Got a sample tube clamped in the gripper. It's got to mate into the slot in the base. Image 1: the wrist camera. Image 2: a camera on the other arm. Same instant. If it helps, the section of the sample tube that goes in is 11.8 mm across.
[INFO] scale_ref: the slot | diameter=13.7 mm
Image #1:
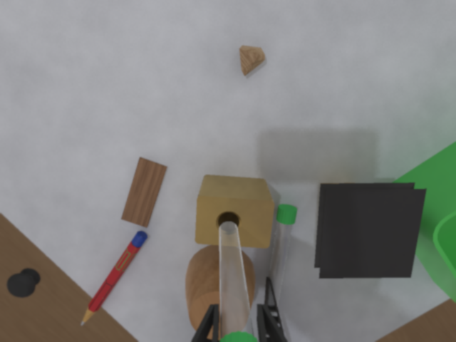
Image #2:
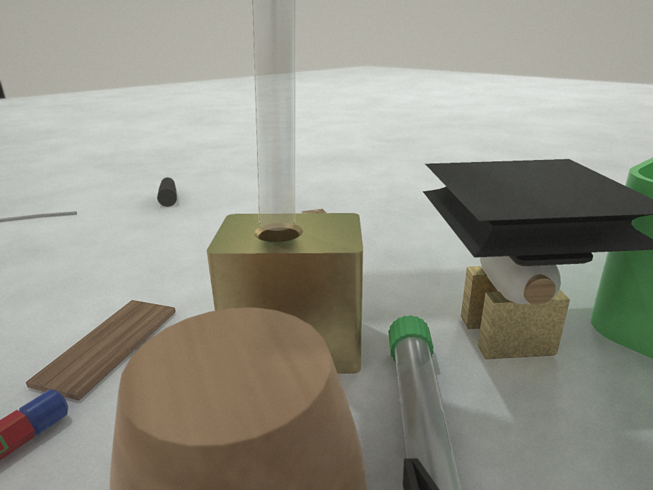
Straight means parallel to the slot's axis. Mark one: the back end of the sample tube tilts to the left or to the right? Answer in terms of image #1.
right
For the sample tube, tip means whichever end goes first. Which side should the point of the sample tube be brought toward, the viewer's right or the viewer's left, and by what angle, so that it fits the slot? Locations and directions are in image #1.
The viewer's right, 3°
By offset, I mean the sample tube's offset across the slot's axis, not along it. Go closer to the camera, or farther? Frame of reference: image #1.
Closer.
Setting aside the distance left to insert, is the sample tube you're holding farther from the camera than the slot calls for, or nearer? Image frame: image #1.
Farther
